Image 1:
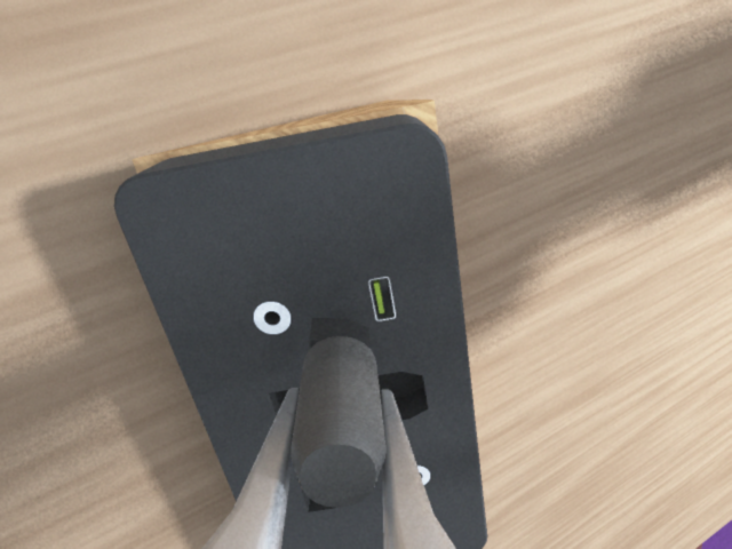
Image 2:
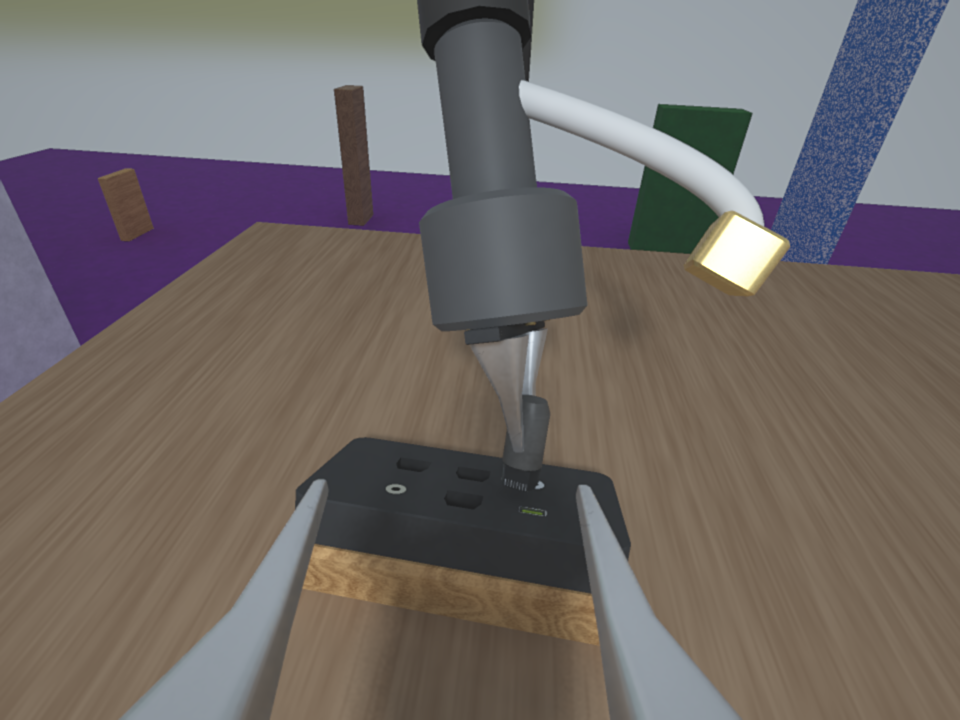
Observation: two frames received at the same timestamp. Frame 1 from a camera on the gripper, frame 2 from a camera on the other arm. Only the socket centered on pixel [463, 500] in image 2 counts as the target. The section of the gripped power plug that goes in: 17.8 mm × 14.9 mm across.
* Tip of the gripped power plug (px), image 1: (340, 346)
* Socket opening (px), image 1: (400, 396)
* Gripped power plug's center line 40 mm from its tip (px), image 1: (338, 455)
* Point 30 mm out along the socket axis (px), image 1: (411, 474)
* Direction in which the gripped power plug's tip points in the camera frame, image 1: [-0.04, -0.38, 0.92]
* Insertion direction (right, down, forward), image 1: [-0.02, -0.41, 0.91]
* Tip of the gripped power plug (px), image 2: (518, 483)
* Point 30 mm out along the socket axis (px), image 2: (469, 442)
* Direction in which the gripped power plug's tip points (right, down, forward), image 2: [-0.13, 0.97, 0.22]
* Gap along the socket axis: 7.3 mm
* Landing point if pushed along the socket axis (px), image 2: (517, 496)
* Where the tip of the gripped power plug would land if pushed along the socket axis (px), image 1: (341, 332)
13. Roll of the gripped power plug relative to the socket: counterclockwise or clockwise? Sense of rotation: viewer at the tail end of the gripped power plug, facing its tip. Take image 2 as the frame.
Clockwise
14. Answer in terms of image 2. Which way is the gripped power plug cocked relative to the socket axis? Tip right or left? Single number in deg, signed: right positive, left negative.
-1
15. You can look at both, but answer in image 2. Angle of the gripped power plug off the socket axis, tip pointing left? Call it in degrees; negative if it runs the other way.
1
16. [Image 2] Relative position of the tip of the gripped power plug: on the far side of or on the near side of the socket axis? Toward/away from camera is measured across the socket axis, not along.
Far side
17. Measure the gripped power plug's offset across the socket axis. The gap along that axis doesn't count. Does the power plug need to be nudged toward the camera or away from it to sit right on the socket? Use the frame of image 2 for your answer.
Toward it
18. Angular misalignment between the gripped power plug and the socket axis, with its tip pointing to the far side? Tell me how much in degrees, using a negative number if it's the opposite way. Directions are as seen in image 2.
1
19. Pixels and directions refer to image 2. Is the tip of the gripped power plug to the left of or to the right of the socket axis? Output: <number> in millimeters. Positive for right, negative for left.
26.7
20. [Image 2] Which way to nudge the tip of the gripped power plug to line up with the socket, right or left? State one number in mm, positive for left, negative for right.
26.7
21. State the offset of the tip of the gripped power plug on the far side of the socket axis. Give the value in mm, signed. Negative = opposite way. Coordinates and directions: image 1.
-24.1
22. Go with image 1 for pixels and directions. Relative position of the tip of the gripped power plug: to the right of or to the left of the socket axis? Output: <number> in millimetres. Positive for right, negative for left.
-16.5
